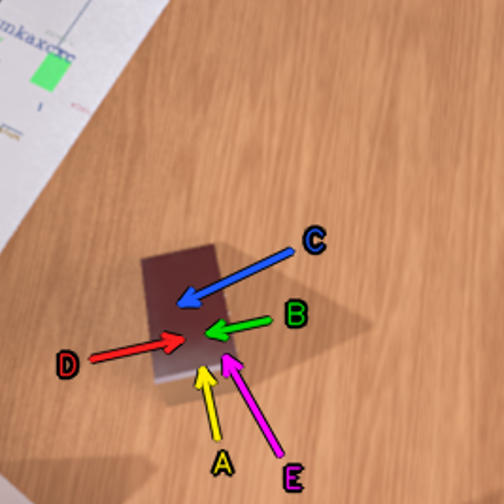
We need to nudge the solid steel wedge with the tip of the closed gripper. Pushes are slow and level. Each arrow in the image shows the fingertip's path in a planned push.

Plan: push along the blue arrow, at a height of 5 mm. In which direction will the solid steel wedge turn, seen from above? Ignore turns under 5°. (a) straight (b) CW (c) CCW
c
